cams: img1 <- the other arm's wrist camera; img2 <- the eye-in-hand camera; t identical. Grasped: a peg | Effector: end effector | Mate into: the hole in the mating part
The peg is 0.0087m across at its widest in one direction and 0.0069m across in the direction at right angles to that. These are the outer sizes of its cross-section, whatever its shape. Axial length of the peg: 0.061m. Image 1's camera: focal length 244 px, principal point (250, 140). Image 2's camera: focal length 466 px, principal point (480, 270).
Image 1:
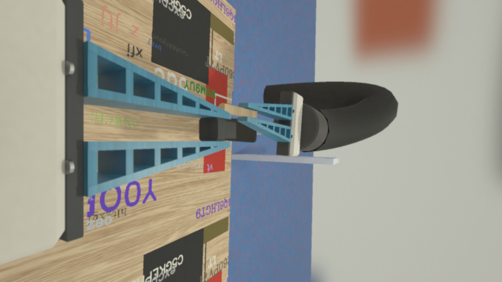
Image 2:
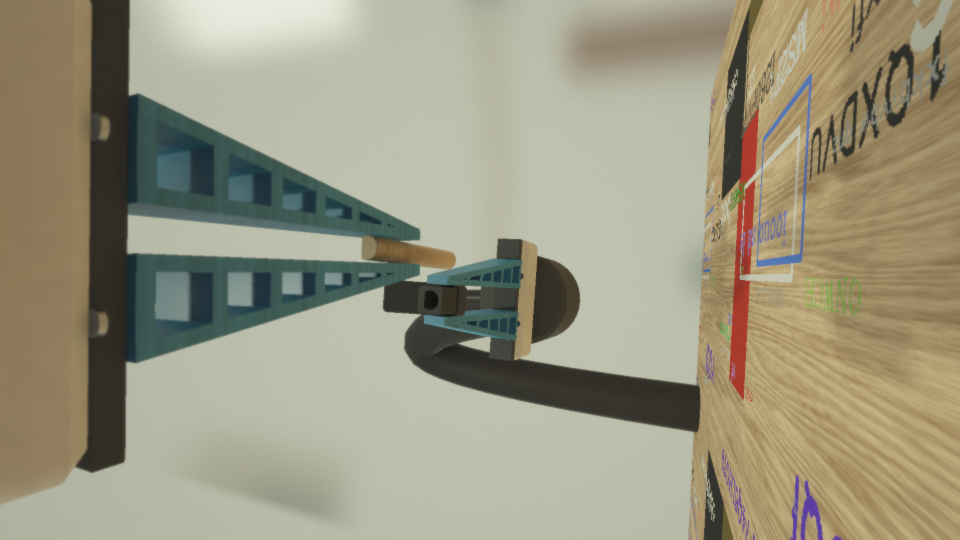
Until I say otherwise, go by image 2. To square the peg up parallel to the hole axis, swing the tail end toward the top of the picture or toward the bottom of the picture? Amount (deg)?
0 deg
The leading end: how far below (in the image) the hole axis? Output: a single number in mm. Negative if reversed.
-19.7
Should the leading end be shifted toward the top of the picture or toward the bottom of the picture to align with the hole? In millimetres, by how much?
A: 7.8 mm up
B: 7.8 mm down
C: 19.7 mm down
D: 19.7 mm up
C
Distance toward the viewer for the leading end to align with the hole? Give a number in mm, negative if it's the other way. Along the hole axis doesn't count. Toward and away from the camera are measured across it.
-14.0
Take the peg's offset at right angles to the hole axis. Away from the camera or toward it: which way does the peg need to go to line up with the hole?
away
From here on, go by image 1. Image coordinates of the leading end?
(222, 108)
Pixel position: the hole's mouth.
(228, 130)
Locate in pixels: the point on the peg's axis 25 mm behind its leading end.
(237, 111)
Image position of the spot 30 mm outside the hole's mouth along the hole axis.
(247, 131)
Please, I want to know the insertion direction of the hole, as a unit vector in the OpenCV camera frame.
[-0.47, 0.00, -0.88]
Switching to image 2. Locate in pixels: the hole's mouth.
(429, 300)
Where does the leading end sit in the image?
(447, 260)
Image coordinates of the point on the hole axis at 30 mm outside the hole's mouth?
(396, 300)
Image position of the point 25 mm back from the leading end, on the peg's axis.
(420, 255)
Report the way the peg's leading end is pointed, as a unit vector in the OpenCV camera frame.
[0.39, 0.05, 0.92]
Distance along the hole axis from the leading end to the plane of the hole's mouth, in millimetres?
10.6 mm
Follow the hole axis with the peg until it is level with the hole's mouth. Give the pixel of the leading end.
(457, 261)
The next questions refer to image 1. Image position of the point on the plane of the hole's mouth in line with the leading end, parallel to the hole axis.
(214, 106)
